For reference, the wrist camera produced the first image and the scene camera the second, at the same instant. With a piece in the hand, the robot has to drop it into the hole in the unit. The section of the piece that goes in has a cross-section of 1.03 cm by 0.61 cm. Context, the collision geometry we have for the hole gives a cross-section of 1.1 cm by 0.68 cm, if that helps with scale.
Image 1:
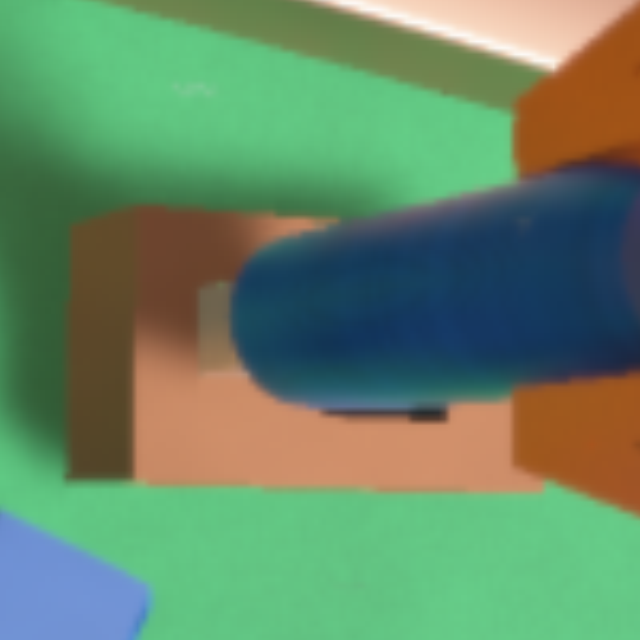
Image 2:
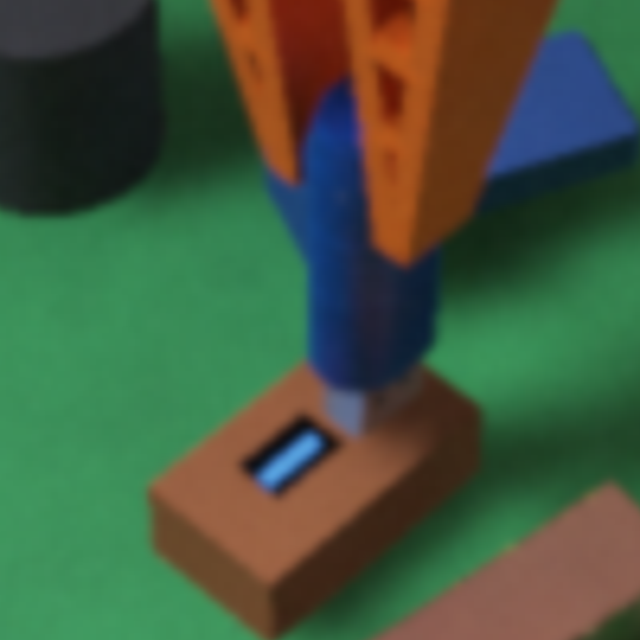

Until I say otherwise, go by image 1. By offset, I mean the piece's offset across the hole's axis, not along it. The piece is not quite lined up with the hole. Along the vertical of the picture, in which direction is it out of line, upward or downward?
Upward
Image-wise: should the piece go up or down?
Down
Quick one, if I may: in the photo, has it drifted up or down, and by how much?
Up, 4 mm
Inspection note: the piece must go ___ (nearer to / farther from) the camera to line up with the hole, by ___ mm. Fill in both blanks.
Farther from, 11 mm
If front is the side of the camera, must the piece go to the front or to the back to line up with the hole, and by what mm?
To the back, 11 mm.
